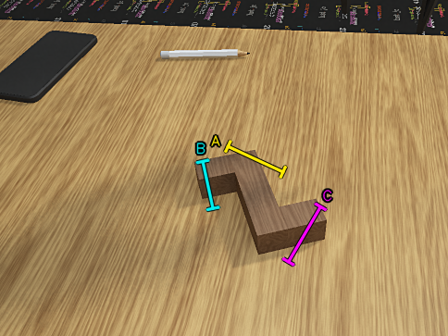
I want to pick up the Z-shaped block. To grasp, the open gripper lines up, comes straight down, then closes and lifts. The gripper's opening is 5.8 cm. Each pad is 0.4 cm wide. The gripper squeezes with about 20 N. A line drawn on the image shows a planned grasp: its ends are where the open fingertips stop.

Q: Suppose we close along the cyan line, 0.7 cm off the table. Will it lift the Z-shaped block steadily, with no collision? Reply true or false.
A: true
